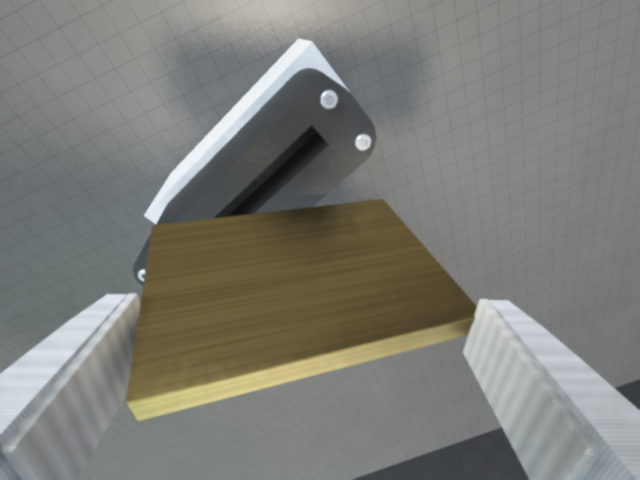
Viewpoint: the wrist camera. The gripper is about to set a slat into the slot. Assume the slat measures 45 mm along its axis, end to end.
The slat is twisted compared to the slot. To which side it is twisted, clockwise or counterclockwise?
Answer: Clockwise

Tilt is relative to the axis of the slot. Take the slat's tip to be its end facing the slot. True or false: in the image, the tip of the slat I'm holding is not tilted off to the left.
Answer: False

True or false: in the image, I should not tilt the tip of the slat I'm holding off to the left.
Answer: True

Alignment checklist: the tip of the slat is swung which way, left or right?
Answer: left

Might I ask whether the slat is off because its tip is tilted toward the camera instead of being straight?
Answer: Yes

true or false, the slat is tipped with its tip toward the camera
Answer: true

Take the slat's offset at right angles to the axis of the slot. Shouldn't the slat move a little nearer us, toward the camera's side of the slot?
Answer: No

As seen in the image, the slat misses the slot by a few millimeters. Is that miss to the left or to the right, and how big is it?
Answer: To the right, 10.0 mm
